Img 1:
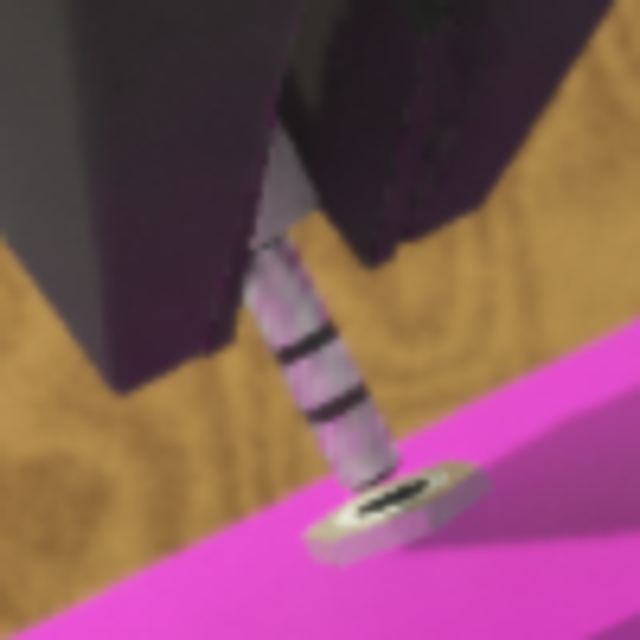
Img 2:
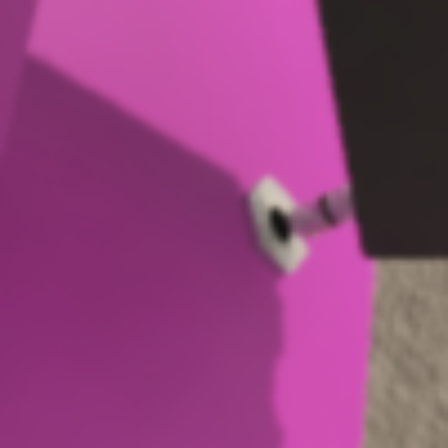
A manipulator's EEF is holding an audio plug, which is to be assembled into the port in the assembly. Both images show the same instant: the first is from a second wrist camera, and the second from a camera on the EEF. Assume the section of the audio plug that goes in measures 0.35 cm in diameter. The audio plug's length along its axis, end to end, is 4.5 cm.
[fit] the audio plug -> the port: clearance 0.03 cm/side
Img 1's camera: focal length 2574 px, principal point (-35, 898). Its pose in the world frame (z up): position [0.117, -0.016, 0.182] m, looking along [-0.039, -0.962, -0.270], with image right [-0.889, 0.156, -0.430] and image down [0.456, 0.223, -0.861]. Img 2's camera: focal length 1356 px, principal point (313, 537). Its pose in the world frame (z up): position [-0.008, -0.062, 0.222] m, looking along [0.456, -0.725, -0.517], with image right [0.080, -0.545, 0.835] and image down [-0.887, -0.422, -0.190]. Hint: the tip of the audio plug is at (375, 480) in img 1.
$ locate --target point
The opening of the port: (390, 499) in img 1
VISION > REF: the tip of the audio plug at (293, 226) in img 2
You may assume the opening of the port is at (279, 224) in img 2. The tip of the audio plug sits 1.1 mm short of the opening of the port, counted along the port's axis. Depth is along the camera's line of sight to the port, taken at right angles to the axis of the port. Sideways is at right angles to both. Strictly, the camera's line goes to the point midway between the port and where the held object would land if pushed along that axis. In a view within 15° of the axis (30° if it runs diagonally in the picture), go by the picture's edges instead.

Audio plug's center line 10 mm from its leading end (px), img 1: (289, 310)
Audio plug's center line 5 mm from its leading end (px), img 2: (335, 208)
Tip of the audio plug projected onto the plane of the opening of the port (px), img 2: (284, 229)
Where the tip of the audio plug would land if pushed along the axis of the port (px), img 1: (383, 499)

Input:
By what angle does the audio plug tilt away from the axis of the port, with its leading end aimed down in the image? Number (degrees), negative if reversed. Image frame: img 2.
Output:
3

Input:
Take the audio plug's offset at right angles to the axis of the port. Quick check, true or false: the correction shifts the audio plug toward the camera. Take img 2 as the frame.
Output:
True

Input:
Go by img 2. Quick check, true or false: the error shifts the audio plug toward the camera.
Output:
False
